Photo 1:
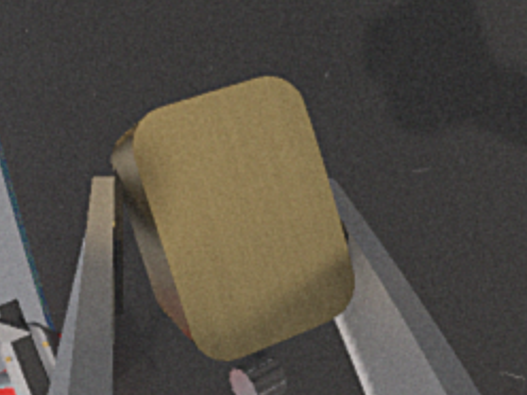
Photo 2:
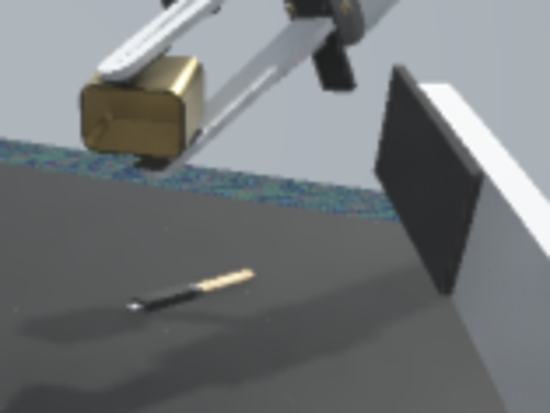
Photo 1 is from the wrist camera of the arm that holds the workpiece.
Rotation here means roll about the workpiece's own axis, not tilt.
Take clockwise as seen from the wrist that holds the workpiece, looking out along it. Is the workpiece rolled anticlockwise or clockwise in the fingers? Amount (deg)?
Anticlockwise, 18.3 degrees
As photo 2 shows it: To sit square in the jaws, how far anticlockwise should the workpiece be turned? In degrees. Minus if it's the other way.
18.3
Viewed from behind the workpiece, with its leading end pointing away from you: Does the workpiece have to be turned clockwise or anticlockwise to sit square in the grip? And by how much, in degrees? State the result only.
Clockwise, 18.3 degrees
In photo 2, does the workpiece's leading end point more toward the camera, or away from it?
Toward
